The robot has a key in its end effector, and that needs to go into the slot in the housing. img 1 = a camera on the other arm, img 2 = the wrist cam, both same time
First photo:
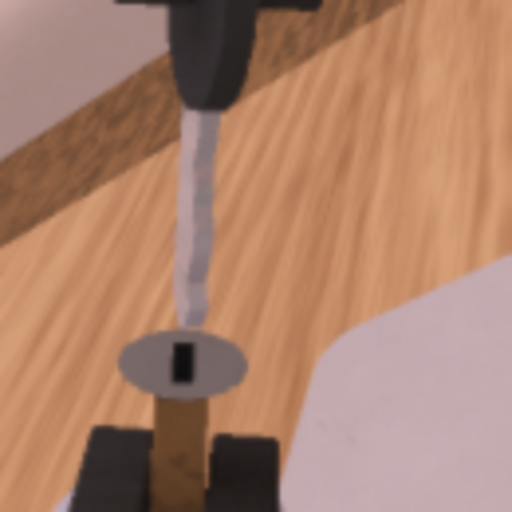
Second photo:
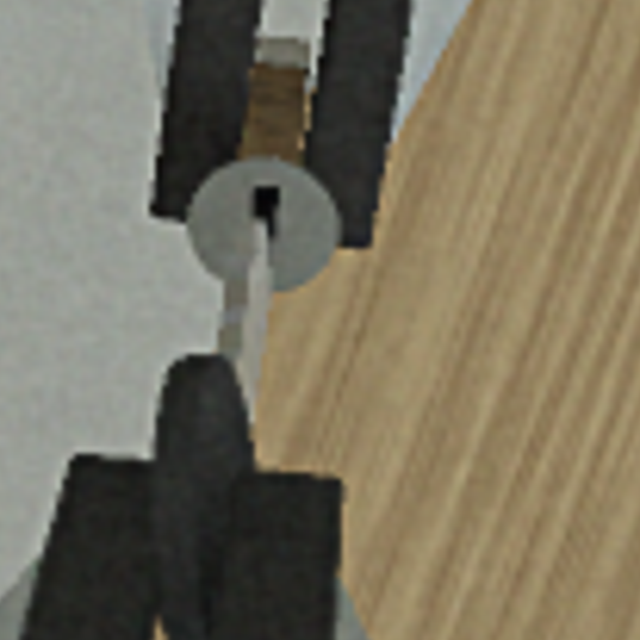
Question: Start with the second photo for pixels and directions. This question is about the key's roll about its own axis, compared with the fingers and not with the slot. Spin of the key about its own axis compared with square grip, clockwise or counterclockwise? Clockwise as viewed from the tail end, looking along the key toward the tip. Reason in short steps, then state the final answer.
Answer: Across its tip, its midline runs from x=244, y=233 to x=266, y=231
Square in the fingers, that would run from x=243, y=231 to x=267, y=233
So it's rolled about 12° counterclockwise
Final answer: counterclockwise
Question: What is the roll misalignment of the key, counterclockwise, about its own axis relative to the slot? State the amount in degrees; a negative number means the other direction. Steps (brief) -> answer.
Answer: Across its tip, its midline runs from x=244, y=233 to x=266, y=231
Matched to the slot, that would run from x=243, y=230 to x=267, y=233
So it's rolled about 14° counterclockwise
Final answer: 14
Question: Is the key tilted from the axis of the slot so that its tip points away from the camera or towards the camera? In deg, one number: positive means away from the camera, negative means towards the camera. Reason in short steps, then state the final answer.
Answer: Tip at x=255, y=232
30 mm back along its center line: x=219, y=473
If it were straight, that would be at x=230, y=419
The difference has a component of 58.2 px away from the camera
At about 11.08 px/mm, that's 58.2 / 11.08 = 5.3 mm
Its tail end leans asin(5.3 / 30) = 10° that way, so its tip points towards the camera
Final answer: -10
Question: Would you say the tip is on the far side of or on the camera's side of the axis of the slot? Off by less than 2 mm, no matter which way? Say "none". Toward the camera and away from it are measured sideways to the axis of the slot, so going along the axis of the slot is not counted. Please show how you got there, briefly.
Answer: The second photo: tip at x=255, y=232, slot at x=263, y=226
The first photo: tip at x=189, y=325, slot at x=183, y=363
Let g be the gap along the axis, d the offset away from the second photo's camera, and s the offset to the right in the second photo
s ≈ -0.6 mm
In the second photo it looks 0.6 mm out along the axis: 0.47 g + 0.88 d = 0.6
In the first photo it looks 4.0 mm out along the axis: 0.85 g + 0.52 d + 0.02 s = 4.0
Solving: g = 6.4 mm, d = -2.7 mm
Final answer: camera's side
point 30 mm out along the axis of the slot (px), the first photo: x=193, y=104
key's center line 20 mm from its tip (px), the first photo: x=200, y=138
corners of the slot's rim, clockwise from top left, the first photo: x=173, y=342, x=195, y=343, x=193, y=384, x=170, y=384
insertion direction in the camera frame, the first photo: [-0.04, 0.93, 0.37]
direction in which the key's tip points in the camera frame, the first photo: [-0.06, 0.98, 0.20]
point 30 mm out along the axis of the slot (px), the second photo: x=240, y=405
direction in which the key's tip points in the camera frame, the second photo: [0.10, -0.50, 0.86]
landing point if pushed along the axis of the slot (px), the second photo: x=259, y=199
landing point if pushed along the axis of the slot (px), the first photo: x=187, y=377
